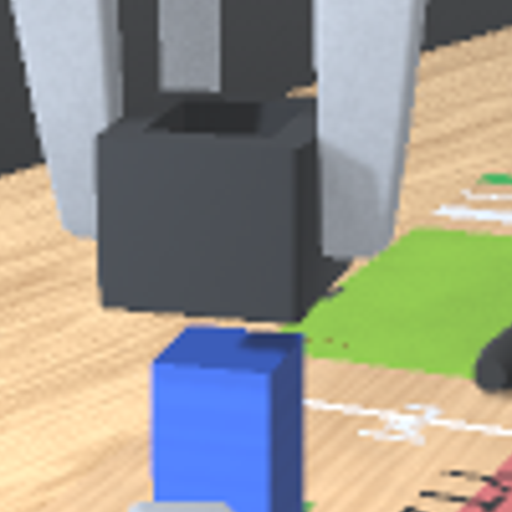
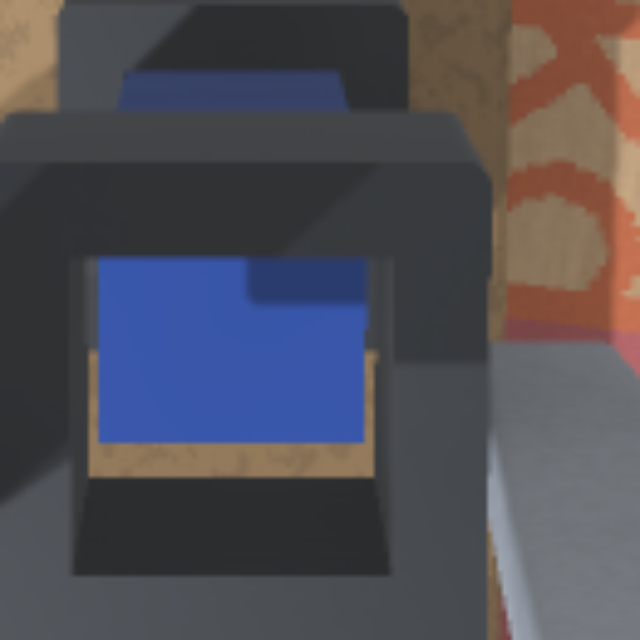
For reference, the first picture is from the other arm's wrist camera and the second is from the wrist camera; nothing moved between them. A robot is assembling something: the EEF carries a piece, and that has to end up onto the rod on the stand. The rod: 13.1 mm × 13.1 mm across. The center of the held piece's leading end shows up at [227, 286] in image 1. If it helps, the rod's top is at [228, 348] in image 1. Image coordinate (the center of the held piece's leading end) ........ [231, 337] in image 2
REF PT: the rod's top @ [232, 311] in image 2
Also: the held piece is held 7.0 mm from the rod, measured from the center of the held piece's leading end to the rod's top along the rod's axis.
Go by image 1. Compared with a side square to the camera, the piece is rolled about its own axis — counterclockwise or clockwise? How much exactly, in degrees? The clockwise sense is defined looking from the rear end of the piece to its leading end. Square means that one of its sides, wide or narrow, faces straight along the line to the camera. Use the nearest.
18° clockwise
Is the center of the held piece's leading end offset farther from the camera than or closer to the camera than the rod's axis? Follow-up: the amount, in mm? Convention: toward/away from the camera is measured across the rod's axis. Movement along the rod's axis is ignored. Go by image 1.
0.0 mm
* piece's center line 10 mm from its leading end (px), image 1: [227, 195]
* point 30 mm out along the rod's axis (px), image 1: [226, 72]
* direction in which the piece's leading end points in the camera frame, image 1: [0.06, 0.93, 0.37]
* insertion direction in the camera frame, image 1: [0.06, 0.93, 0.37]
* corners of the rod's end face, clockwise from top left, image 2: [98, 178], [367, 179], [364, 442], [98, 441]
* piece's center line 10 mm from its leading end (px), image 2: [231, 379]
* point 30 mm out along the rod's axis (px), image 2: [232, 442]
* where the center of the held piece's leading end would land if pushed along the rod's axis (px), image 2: [231, 311]
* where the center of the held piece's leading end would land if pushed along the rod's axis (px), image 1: [228, 348]
